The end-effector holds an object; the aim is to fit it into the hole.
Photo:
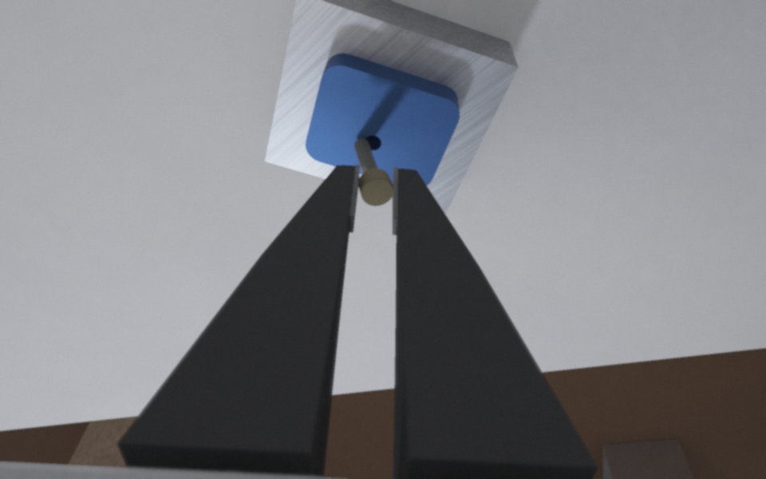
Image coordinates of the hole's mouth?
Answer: (372, 143)

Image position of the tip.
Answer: (361, 145)

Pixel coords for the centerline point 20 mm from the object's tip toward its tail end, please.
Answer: (370, 171)

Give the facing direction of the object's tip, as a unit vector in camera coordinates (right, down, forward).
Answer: [-0.19, -0.60, 0.78]

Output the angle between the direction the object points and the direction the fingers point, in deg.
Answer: 12

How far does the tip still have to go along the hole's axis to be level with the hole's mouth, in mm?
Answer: 2 mm

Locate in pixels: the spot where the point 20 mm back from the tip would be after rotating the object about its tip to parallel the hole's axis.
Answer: (356, 174)

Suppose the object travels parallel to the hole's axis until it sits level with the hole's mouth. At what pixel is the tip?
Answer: (361, 143)

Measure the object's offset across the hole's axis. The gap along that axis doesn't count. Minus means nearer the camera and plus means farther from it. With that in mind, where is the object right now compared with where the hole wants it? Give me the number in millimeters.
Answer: +1 mm

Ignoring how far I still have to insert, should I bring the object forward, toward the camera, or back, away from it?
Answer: I should bring it forward.

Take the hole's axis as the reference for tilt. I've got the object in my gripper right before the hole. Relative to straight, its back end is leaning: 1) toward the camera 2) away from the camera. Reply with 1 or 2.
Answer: 1

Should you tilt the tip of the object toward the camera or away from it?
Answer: toward

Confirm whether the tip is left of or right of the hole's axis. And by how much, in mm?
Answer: 4 mm left
